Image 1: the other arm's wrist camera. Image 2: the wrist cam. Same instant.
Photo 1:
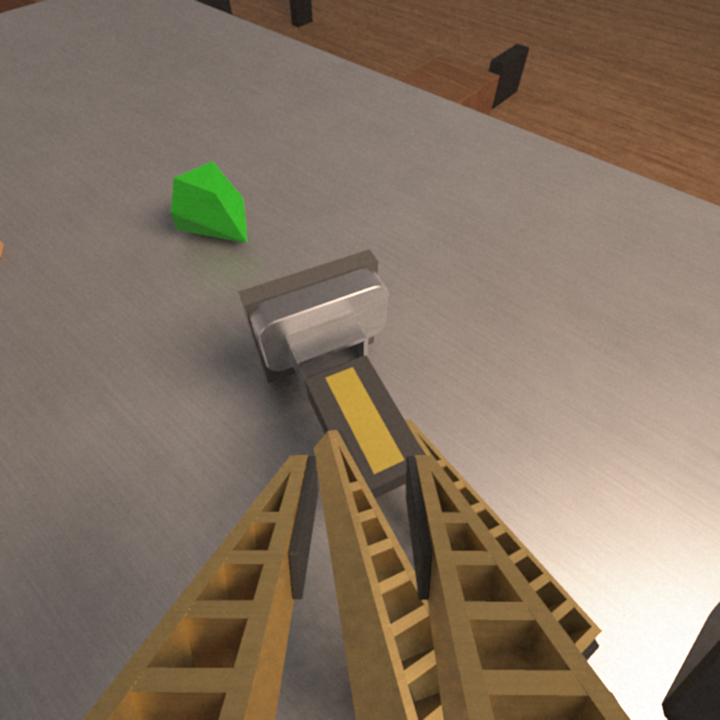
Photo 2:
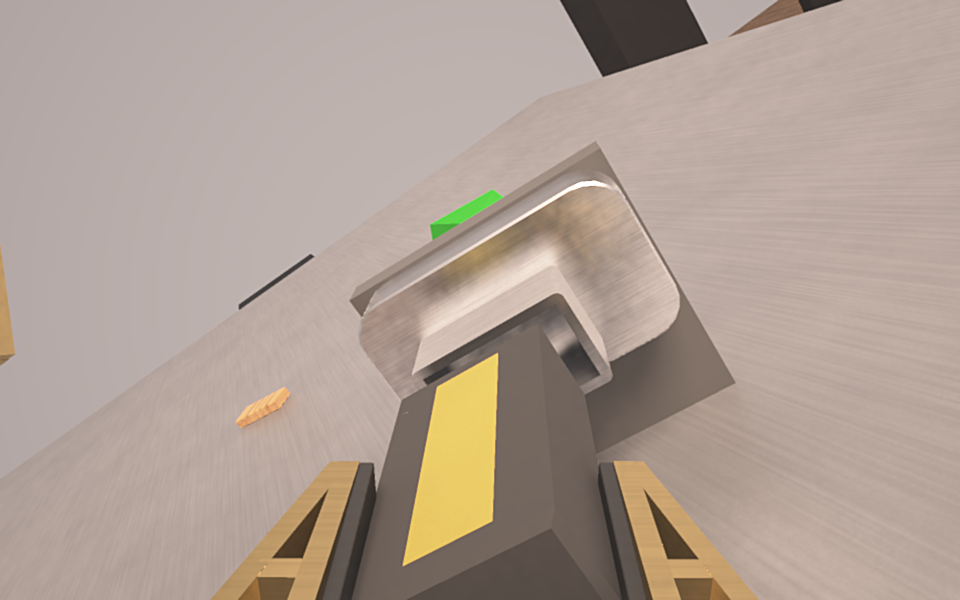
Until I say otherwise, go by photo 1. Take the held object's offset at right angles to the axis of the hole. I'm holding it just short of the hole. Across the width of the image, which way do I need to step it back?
To the right.

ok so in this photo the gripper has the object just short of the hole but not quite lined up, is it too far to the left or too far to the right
too far to the left

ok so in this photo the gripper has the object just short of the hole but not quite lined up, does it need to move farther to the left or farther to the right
farther to the right

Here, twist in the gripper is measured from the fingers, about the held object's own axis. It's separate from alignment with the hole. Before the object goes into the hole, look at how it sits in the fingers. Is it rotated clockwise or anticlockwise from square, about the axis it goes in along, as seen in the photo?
It's rotated anticlockwise from square.

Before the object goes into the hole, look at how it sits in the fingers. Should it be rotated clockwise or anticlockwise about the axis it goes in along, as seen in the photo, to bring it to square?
It should be rotated clockwise.

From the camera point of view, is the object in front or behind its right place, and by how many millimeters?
In front, 3.1 mm

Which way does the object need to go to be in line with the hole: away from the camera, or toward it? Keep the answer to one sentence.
It needs to go away from the camera.
